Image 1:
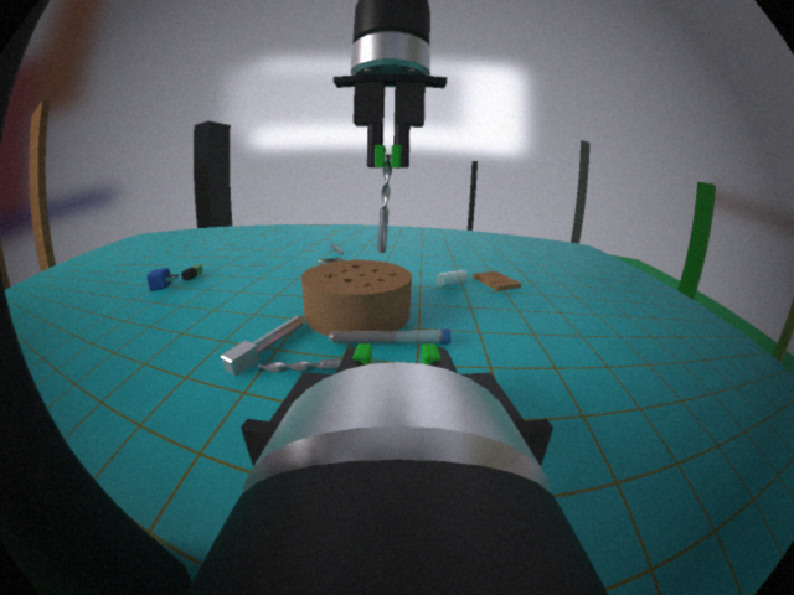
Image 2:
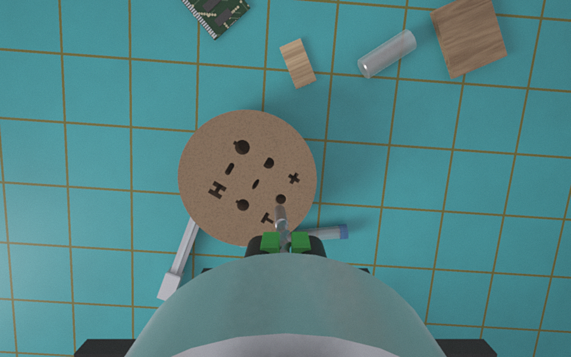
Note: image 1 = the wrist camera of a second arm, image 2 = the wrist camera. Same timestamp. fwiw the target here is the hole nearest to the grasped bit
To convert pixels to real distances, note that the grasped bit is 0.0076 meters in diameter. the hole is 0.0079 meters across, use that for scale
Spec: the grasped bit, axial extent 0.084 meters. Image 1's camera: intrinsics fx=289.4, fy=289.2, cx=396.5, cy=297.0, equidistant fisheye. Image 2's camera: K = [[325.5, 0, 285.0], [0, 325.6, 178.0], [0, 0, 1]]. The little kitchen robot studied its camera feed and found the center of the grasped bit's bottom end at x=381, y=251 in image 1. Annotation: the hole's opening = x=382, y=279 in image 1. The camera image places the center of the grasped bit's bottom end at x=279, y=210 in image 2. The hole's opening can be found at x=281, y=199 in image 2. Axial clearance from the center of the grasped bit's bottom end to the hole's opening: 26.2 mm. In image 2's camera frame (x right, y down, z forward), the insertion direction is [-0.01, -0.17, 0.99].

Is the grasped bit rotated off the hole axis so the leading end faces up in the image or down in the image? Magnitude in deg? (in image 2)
Down, 2°

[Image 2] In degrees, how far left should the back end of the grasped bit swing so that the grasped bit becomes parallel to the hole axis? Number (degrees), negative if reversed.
2

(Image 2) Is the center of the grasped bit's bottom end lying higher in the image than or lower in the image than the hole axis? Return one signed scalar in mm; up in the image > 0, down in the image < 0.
-1.3
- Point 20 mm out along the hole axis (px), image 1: x=382, y=258
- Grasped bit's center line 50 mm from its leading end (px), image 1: x=385, y=194
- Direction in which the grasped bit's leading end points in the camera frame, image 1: [-0.08, 0.93, 0.35]
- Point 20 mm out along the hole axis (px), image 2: x=280, y=205
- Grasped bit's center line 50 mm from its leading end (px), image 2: x=282, y=231
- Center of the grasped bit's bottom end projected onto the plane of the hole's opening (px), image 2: x=279, y=200
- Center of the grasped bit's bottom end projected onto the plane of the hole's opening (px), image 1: x=381, y=280

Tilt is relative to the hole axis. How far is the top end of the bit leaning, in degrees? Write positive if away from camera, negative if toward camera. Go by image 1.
+2°

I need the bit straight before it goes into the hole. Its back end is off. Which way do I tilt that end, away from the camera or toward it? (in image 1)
Toward the camera.

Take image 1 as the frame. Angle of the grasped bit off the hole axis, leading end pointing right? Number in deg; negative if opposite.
-3

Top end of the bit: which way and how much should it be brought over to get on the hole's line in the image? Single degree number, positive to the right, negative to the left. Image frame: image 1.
-3°
